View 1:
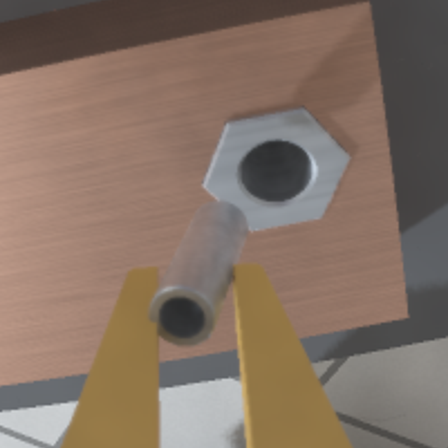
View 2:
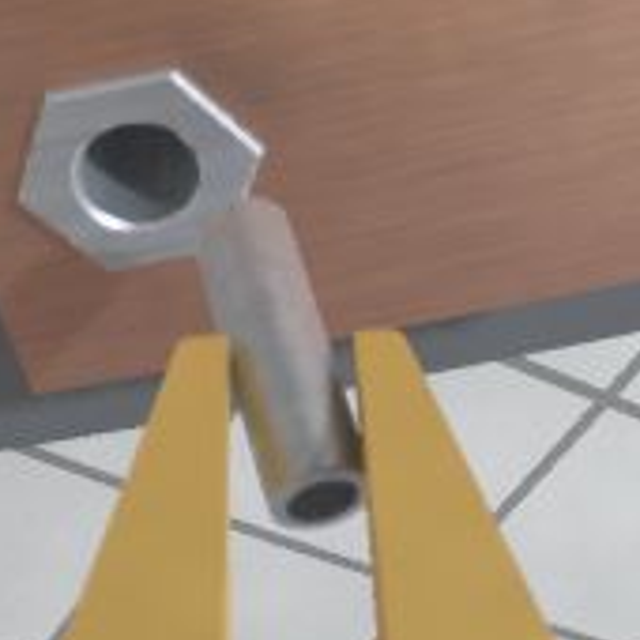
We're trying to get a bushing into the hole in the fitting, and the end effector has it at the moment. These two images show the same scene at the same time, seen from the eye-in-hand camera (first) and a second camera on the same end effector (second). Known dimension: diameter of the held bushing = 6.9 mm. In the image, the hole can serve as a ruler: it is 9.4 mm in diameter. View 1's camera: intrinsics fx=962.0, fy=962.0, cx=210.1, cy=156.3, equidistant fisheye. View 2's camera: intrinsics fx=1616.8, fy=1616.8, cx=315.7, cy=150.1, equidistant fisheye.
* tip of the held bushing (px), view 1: [220, 226]
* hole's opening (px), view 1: [276, 173]
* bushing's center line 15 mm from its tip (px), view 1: [196, 282]
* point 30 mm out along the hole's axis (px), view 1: [301, 327]
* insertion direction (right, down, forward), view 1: [-0.03, -0.51, 0.86]
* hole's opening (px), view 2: [138, 178]
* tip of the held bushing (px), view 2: [240, 231]
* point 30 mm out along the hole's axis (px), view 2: [123, 461]
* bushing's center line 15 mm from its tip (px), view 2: [291, 399]
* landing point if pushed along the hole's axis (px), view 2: [237, 156]
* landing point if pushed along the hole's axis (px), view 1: [217, 185]

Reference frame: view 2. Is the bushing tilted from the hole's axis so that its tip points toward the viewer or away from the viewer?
toward

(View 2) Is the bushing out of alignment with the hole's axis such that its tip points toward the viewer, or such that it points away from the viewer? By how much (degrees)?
toward, 10.7 degrees

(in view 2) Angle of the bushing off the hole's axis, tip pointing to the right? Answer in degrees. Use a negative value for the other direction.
-12.1

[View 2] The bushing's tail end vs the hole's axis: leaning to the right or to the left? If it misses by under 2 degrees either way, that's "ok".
right

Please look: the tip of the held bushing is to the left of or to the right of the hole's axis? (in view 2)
right

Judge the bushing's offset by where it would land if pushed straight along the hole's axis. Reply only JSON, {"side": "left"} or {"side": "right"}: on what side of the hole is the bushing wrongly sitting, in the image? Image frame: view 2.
{"side": "right"}

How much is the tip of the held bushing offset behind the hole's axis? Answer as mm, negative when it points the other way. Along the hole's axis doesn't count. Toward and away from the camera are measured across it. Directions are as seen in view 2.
-2.1

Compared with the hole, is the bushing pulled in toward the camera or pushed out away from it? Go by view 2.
Pulled in
